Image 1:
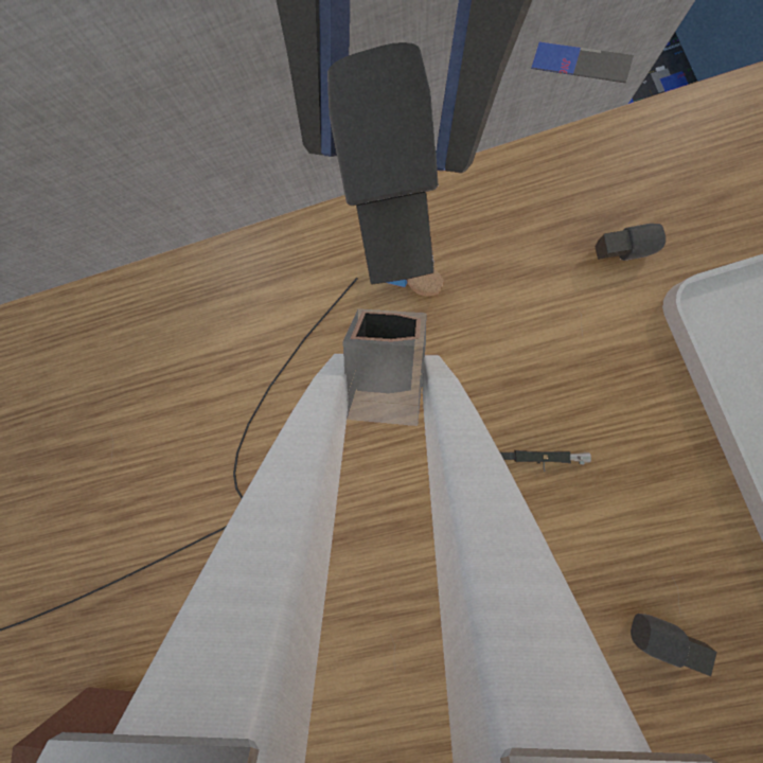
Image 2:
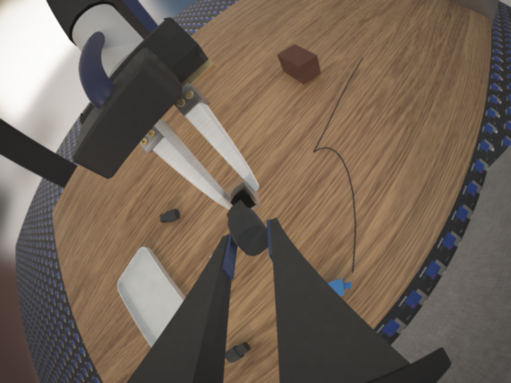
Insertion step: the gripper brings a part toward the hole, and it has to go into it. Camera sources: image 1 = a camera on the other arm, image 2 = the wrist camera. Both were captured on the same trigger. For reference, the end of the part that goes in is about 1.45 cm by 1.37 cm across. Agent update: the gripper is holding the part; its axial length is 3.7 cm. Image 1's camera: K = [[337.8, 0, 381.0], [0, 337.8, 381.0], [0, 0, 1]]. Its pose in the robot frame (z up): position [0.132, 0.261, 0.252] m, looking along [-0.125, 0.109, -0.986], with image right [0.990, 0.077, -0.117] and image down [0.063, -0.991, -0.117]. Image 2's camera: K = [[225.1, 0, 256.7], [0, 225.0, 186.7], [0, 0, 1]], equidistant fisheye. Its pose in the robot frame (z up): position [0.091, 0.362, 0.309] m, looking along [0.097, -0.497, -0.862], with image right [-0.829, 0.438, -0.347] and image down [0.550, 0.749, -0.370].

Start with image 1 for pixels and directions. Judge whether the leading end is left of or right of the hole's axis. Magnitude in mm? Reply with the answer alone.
3.4 mm right
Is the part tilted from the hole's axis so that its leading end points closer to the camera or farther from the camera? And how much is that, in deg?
6 degrees closer
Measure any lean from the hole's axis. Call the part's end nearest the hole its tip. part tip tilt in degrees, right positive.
11
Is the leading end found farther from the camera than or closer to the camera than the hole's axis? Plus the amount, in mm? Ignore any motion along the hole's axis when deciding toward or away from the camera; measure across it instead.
0.0 mm
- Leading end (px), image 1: [404, 273]
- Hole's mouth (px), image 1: [388, 325]
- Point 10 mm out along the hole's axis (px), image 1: [389, 287]
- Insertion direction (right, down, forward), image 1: [-0.02, 0.83, 0.56]
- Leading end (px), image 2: [238, 213]
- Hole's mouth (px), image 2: [242, 202]
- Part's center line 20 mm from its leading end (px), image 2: [246, 226]
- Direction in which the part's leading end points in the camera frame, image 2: [-0.30, -0.30, 0.91]
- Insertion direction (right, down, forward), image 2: [-0.08, -0.35, 0.93]
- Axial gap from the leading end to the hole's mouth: 13.2 mm
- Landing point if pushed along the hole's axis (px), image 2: [238, 205]
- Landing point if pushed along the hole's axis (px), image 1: [401, 326]
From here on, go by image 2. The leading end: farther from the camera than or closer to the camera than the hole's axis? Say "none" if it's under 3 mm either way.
none
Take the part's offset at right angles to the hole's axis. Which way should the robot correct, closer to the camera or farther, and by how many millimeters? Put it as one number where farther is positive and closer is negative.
-2.1 mm
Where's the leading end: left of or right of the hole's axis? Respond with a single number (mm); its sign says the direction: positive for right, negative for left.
-2.6
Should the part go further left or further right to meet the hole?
right
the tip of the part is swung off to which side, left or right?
left
